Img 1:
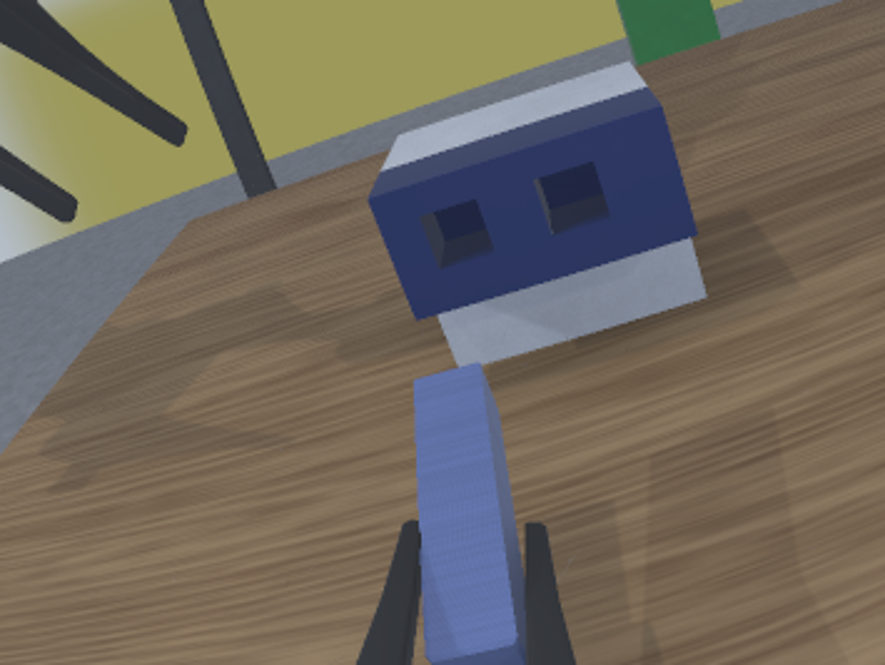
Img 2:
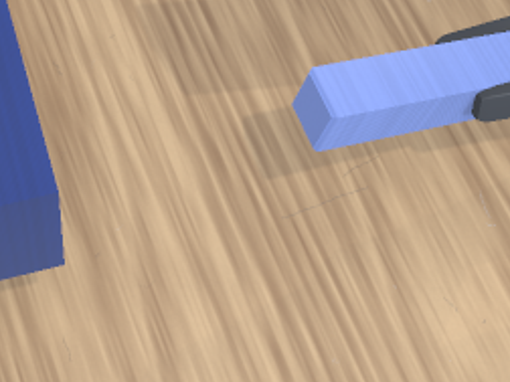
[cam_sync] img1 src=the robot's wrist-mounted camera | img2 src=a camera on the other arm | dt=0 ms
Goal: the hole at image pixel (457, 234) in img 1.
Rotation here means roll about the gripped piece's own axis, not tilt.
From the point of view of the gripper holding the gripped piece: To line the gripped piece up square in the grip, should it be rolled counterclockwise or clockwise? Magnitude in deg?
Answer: 16° clockwise

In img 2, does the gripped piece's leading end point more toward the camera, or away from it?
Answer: toward
